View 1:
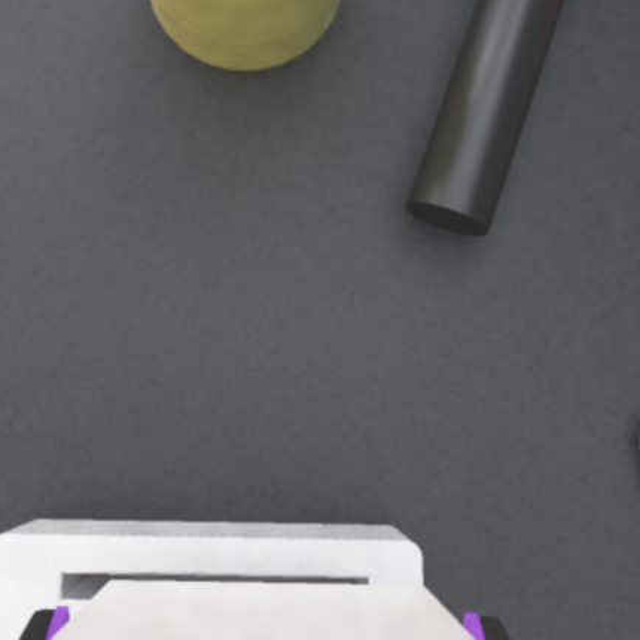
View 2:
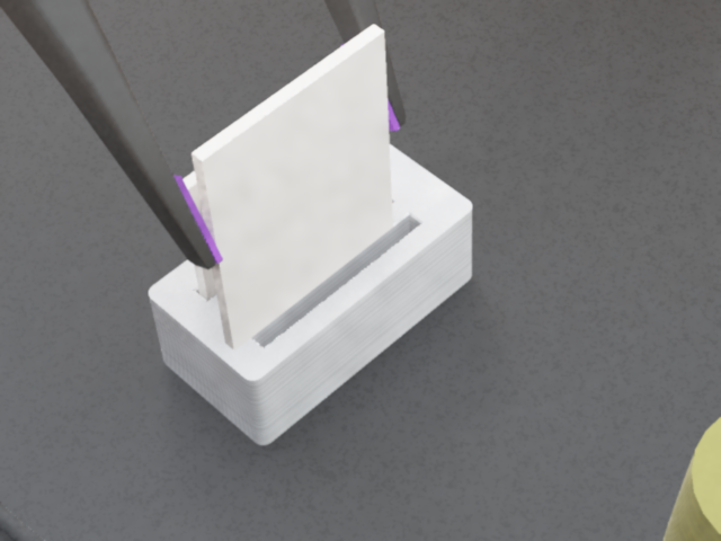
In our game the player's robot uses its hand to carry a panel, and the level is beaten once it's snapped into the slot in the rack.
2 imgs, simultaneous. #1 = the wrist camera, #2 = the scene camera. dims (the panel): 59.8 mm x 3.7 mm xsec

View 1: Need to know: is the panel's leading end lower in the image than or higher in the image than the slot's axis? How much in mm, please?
0 mm
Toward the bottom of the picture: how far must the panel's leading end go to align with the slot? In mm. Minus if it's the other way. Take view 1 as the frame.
0
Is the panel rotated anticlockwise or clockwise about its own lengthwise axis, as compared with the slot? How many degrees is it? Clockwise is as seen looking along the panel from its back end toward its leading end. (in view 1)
0.0 deg
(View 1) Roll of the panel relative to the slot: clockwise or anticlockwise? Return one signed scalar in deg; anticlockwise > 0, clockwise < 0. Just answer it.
0.0
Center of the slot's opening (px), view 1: [214, 589]
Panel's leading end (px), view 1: [266, 593]
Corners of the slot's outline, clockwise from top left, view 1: [61, 572], [369, 578], [369, 605], [59, 600]
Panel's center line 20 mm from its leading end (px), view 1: [266, 612]
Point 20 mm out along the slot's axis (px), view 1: [208, 607]
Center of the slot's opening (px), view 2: [338, 278]
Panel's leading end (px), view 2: [311, 284]
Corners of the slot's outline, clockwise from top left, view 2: [251, 336], [408, 213], [421, 222], [263, 346]
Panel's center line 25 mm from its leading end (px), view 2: [304, 224]
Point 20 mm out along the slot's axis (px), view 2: [334, 231]
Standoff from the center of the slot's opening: 7 mm
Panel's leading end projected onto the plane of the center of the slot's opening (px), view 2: [313, 300]
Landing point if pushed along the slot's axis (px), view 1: [266, 587]
